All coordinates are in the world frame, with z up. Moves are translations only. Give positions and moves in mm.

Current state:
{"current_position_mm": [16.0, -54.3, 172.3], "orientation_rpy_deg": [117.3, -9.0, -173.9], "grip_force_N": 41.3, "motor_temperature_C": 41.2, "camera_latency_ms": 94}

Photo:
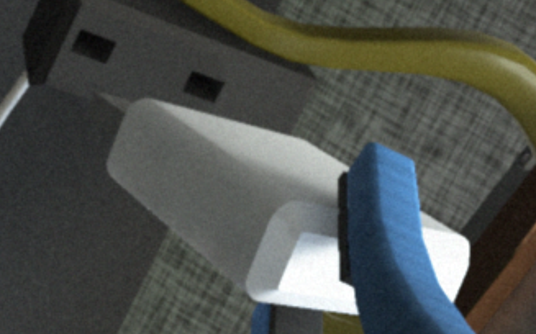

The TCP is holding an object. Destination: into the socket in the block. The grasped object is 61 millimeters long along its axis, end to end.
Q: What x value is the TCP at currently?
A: 16.0
